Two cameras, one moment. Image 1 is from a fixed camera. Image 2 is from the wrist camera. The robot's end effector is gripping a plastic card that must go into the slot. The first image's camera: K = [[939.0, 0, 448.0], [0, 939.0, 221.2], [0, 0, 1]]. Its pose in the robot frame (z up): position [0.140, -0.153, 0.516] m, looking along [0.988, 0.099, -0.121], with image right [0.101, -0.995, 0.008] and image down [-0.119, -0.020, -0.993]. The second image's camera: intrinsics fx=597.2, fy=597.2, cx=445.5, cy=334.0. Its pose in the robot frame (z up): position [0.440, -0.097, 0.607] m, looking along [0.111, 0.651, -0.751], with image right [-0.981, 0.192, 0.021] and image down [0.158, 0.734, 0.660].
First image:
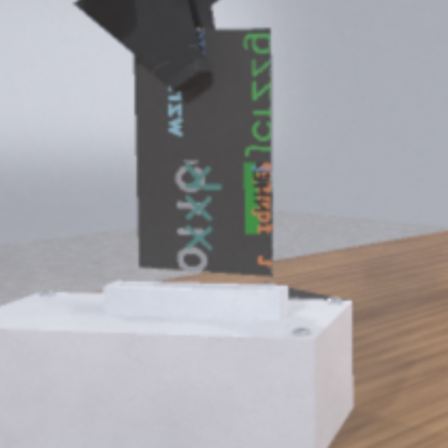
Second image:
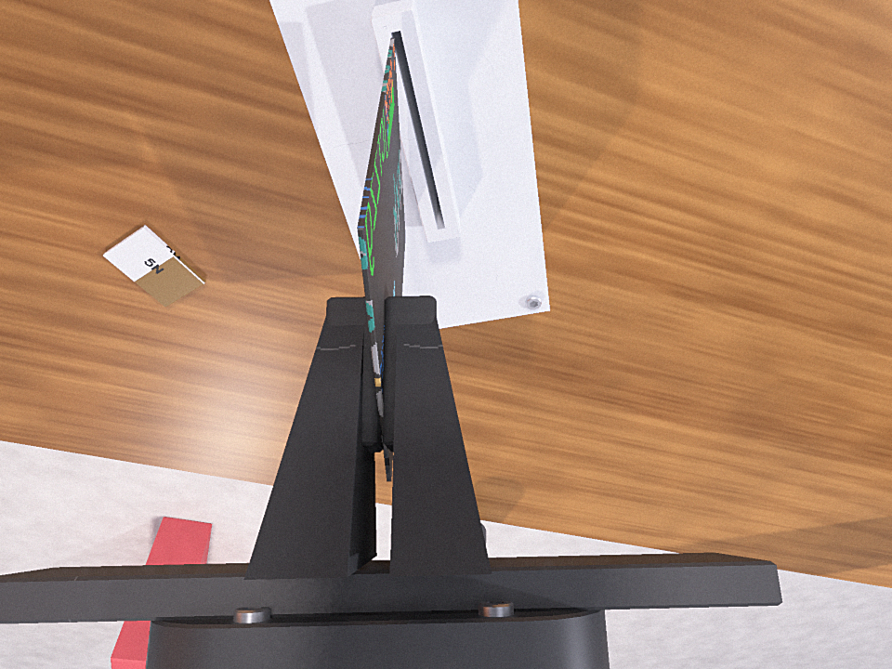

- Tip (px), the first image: x=204, y=272
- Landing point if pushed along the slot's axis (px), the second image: x=399, y=141
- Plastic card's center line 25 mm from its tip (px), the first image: x=203, y=203
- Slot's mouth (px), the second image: x=421, y=141
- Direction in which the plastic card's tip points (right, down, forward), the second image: [-0.02, -0.66, 0.75]
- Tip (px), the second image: x=399, y=147
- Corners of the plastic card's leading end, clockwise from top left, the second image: x=391, y=43, x=394, y=43, x=405, y=231, x=402, y=231
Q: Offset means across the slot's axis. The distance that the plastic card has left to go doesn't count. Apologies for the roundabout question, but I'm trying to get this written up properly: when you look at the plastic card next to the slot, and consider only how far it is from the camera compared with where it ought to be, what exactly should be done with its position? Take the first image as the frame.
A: Move it closer to the camera
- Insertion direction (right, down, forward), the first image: [-0.01, 0.99, 0.12]
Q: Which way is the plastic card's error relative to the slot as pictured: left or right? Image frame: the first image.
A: Right
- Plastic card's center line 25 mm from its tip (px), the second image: x=394, y=192
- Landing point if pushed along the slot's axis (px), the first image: x=204, y=282
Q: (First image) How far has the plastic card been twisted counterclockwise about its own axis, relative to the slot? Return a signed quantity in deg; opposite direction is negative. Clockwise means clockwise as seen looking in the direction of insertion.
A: -11
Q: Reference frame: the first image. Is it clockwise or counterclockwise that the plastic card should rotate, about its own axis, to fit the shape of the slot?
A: Counterclockwise
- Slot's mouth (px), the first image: x=196, y=285
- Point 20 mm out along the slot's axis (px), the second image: x=420, y=175
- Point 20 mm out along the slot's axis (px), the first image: x=195, y=229
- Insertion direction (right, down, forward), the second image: [-0.02, -0.66, 0.75]
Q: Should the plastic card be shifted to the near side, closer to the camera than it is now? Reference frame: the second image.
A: Yes
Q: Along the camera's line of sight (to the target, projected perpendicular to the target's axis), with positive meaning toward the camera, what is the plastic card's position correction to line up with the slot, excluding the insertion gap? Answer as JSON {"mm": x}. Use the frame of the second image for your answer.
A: {"mm": 0.6}
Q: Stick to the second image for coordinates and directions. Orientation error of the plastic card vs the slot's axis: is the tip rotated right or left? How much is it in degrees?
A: 0°
